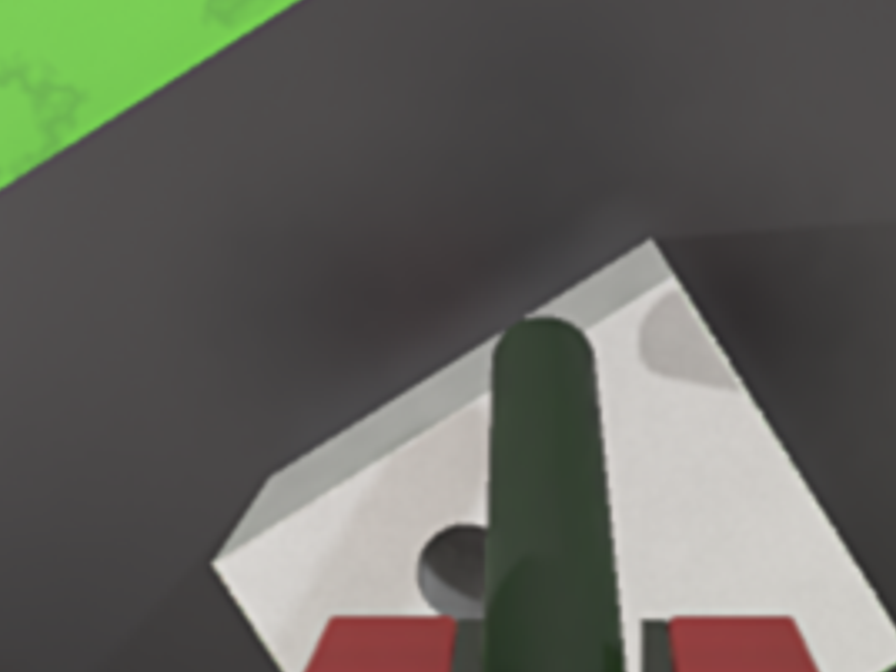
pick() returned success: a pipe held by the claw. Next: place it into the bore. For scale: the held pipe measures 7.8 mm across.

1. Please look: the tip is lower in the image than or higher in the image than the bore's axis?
Higher
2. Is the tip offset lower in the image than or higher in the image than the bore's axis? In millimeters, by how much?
19 mm higher
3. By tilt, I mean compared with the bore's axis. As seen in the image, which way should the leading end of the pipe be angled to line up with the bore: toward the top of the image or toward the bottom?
bottom
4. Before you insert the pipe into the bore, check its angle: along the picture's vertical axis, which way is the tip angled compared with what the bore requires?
Up
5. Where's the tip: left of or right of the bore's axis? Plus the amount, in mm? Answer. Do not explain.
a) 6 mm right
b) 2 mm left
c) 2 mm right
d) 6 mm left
a
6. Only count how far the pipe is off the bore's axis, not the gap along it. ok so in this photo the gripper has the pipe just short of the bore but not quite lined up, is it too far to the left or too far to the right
too far to the right
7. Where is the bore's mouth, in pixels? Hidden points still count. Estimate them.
(466, 572)
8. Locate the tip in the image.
(543, 364)
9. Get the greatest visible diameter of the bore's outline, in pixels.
101
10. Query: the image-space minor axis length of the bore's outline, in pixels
99
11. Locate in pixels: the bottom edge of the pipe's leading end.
(543, 413)
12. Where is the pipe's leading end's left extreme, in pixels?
(490, 365)
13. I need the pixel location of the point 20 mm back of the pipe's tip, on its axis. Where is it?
(548, 488)
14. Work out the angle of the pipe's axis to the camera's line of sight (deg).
23
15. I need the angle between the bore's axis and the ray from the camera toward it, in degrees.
15
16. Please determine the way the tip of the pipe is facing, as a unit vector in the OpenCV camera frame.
[-0.02, -0.31, 0.95]
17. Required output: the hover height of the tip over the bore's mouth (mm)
12
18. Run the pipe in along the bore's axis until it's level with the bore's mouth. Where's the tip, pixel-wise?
(543, 341)
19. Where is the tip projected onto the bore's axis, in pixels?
(459, 615)
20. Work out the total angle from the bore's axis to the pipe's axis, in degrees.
14
